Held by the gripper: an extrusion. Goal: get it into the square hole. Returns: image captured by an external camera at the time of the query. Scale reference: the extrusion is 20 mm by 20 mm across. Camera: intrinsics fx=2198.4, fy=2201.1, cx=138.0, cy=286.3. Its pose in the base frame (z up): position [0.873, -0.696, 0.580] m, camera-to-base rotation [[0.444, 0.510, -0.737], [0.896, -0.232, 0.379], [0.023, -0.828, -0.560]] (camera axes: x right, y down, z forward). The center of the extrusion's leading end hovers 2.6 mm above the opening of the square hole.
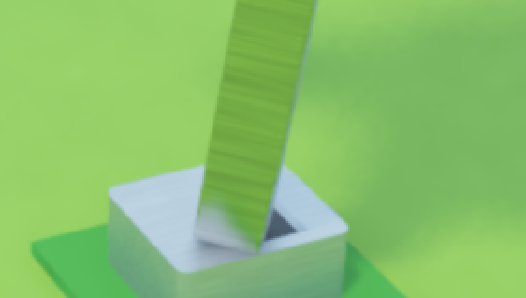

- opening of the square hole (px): (251, 219)
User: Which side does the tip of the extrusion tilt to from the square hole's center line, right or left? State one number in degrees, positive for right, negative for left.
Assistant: -6
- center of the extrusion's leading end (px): (232, 223)
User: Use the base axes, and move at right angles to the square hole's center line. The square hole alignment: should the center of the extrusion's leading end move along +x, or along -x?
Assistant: -x
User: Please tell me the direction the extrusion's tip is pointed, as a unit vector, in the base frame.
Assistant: [-0.18, -0.02, -0.98]
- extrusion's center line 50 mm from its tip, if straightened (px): (241, 68)
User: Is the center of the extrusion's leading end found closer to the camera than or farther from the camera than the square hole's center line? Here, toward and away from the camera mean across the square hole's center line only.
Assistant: closer
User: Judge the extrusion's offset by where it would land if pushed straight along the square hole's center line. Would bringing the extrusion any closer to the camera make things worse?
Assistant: Yes
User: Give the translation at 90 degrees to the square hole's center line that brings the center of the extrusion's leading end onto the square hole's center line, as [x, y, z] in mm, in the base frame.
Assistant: [-3.5, 8.1, 0.0]
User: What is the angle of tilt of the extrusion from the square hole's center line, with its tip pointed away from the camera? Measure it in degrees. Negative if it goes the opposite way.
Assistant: 8
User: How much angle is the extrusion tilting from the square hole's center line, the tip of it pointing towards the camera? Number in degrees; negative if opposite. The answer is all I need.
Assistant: -8
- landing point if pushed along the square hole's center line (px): (232, 231)
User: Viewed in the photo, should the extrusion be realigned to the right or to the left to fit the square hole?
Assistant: Right
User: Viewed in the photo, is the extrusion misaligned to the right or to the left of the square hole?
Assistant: Left
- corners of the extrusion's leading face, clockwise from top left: (206, 193), (273, 210), (259, 254), (191, 237)
